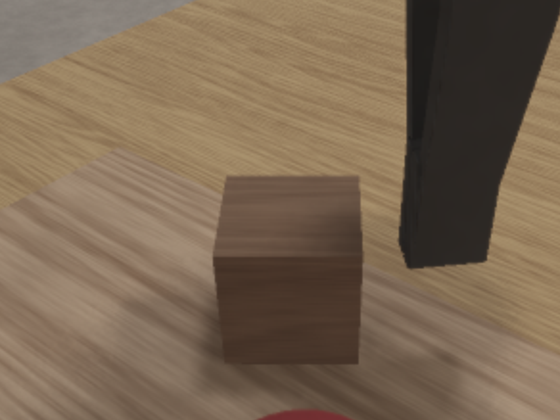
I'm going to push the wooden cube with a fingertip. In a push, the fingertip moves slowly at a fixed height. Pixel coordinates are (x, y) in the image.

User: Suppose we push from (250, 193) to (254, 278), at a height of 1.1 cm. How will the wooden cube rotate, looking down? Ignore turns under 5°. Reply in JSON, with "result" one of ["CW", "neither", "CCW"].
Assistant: {"result": "CCW"}
